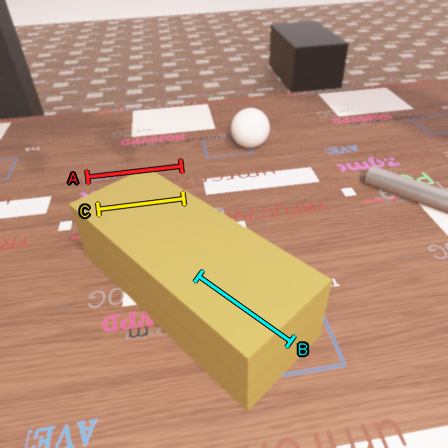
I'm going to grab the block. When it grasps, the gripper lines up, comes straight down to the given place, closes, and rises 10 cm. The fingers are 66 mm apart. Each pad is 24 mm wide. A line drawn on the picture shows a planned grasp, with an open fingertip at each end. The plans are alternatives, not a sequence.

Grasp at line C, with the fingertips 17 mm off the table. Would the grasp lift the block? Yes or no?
No

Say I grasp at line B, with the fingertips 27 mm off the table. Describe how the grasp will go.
A finger hits the block on the way in.
